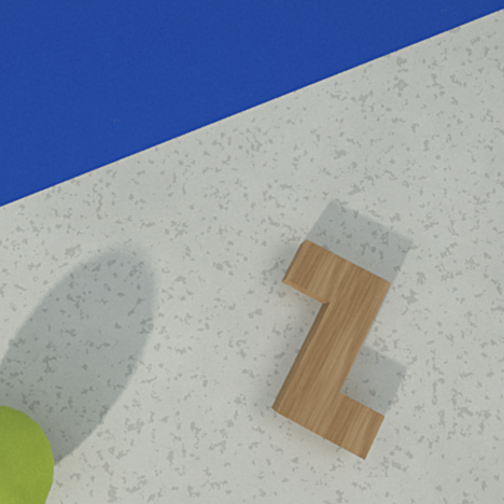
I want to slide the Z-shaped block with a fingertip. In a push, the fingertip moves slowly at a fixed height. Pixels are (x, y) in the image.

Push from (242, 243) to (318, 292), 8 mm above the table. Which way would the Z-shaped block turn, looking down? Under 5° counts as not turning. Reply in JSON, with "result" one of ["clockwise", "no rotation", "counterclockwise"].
{"result": "clockwise"}
